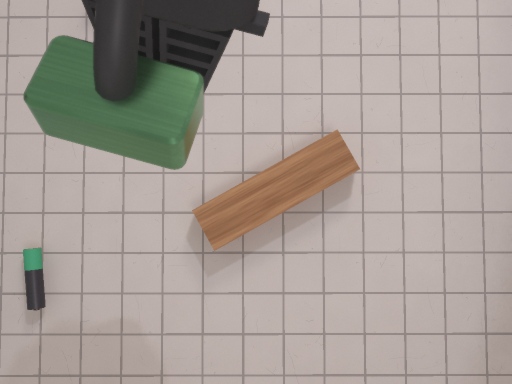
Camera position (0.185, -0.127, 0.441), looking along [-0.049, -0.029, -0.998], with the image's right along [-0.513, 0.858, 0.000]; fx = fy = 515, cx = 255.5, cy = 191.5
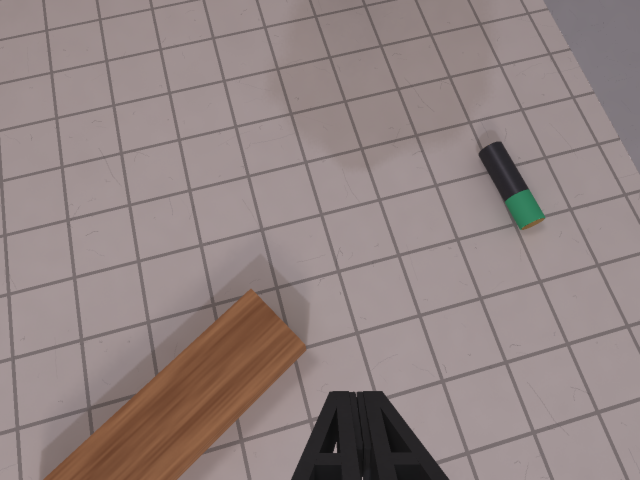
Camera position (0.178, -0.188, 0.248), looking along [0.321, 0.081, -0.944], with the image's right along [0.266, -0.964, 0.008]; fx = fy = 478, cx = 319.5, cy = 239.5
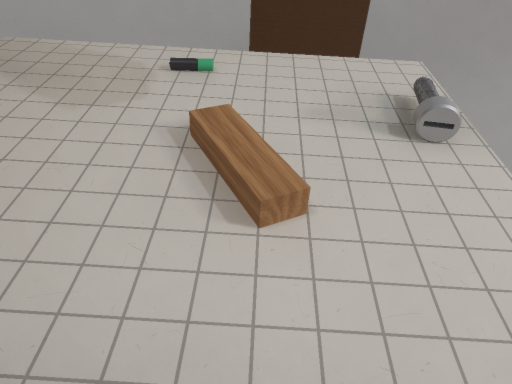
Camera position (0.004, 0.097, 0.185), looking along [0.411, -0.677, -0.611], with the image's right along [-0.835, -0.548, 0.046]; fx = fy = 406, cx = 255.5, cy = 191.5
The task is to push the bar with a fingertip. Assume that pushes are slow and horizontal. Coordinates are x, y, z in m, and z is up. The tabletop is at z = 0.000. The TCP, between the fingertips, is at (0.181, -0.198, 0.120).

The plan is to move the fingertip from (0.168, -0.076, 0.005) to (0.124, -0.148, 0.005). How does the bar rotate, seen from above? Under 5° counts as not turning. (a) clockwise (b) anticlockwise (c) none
b
